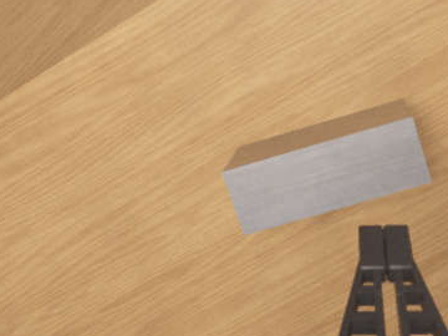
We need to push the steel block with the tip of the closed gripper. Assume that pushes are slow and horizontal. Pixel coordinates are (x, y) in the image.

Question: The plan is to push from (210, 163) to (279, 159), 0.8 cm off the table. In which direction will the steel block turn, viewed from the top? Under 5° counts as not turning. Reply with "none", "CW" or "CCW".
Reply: none
